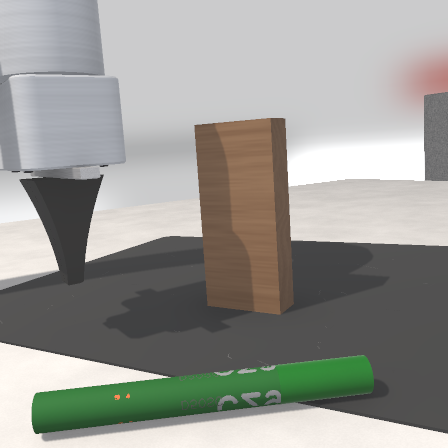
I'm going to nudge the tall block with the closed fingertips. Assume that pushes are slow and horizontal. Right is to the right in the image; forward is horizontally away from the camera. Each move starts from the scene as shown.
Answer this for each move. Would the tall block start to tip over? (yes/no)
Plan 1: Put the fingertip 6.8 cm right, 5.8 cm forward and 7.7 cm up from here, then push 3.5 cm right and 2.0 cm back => yes
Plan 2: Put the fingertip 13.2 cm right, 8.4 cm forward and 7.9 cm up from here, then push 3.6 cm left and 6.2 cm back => yes
